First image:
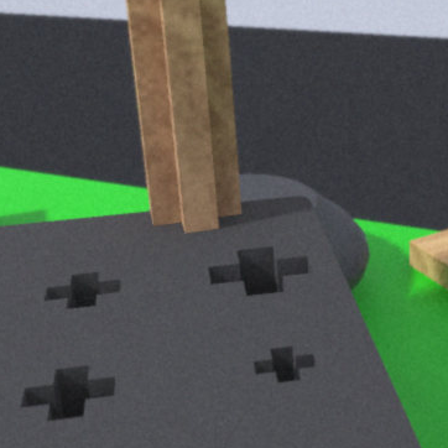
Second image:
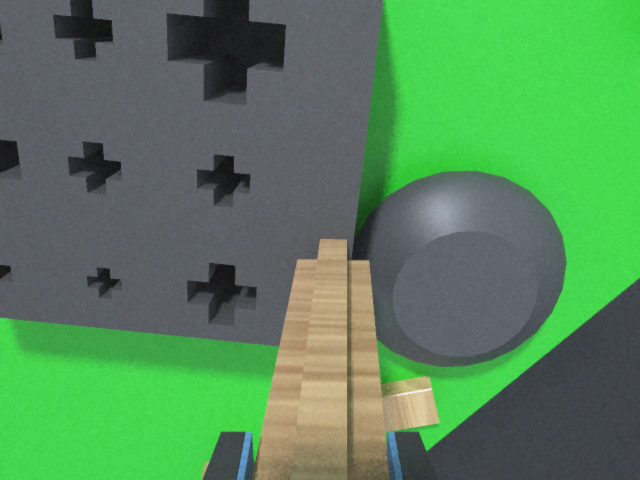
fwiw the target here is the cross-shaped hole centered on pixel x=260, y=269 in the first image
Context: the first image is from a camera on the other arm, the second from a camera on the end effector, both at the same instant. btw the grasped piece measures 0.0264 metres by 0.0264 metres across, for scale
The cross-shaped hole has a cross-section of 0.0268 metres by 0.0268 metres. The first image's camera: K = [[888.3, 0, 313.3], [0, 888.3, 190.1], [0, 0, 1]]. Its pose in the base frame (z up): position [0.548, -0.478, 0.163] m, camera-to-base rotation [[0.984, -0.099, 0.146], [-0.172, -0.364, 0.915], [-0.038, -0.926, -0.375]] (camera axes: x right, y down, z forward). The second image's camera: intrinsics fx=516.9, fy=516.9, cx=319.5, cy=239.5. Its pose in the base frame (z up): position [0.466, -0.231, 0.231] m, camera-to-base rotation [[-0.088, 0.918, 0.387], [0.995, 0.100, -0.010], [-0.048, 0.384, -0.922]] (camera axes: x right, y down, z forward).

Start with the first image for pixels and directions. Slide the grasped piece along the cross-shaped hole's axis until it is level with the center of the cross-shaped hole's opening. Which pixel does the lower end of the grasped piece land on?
(195, 214)

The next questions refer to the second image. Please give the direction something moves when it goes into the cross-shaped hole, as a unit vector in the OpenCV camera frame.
[0.05, -0.38, 0.92]

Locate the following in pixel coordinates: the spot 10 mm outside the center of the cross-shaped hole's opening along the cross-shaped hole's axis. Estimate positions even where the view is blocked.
(215, 308)

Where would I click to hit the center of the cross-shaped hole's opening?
(221, 295)

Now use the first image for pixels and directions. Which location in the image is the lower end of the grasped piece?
(195, 213)

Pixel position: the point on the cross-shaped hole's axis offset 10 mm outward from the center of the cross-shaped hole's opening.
(258, 235)

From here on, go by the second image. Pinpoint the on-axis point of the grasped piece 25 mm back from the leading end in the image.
(331, 305)

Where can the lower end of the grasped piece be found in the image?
(333, 271)

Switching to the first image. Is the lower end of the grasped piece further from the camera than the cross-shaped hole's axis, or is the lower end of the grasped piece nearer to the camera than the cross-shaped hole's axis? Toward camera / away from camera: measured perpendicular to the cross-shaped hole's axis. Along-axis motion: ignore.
further

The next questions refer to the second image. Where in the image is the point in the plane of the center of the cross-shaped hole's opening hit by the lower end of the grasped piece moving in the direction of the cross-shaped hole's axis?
(333, 271)

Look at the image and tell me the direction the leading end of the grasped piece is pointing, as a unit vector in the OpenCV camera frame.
[0.05, -0.38, 0.92]

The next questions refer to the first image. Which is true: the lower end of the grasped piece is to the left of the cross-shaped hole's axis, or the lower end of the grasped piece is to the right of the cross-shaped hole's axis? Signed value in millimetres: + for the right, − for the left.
-16.8

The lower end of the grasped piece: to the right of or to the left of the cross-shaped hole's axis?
left

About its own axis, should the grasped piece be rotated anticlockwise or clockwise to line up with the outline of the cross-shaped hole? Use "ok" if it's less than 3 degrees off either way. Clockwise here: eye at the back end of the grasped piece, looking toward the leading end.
clockwise

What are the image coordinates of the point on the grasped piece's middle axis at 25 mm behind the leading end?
(188, 135)

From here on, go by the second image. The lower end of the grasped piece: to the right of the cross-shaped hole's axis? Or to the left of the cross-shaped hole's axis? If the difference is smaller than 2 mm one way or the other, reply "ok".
right
